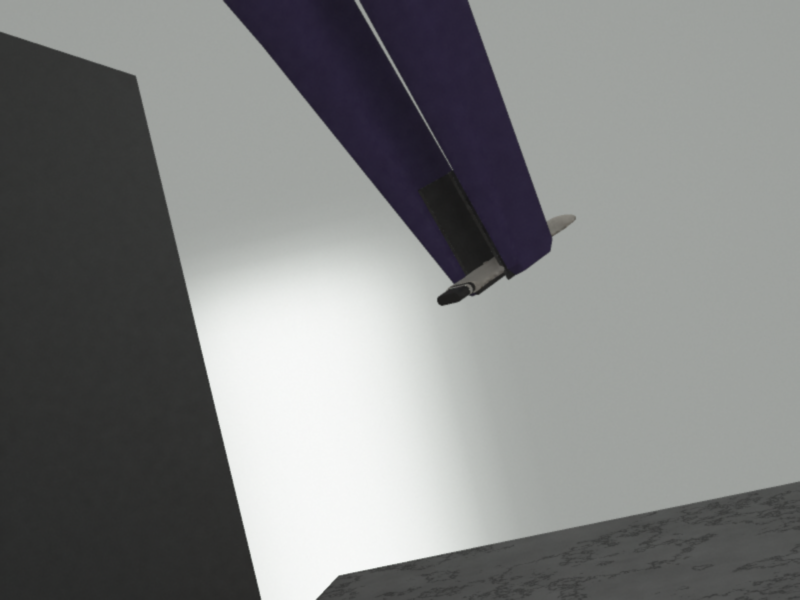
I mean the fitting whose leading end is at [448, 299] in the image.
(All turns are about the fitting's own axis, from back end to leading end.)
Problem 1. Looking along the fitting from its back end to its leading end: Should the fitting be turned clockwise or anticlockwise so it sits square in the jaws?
Clockwise
